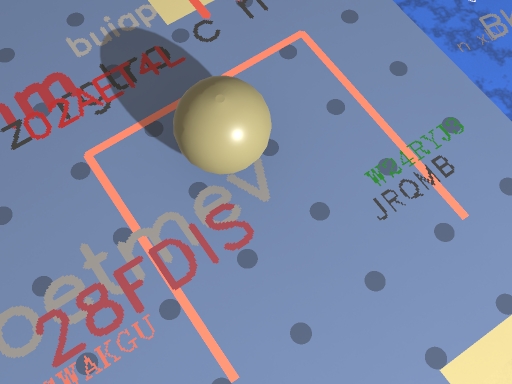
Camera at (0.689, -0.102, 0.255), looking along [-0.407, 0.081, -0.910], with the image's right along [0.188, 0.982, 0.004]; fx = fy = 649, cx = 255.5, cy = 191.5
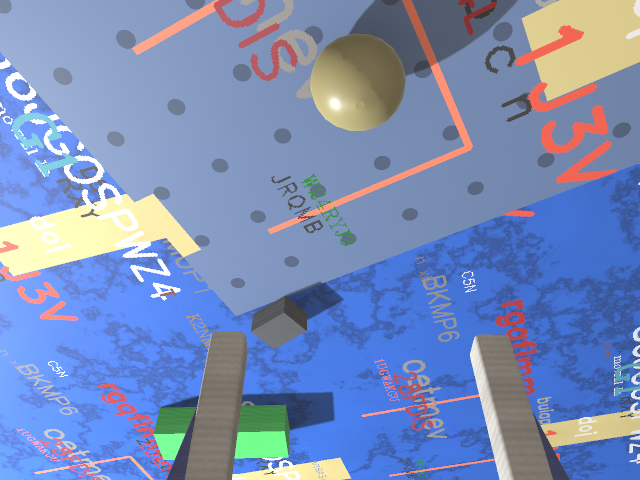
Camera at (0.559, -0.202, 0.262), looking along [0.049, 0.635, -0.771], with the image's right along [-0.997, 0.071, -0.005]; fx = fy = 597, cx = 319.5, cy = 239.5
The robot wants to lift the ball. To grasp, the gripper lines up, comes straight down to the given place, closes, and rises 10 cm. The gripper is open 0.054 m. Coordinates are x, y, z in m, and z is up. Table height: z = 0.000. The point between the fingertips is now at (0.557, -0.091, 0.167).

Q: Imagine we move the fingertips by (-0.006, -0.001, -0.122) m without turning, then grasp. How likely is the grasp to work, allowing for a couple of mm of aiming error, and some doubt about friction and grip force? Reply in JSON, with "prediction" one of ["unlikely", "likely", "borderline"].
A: {"prediction": "unlikely"}

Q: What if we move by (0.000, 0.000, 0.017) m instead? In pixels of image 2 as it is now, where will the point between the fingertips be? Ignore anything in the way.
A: (362, 403)

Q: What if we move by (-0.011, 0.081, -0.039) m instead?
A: (389, 405)

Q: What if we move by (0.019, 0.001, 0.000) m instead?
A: (280, 349)
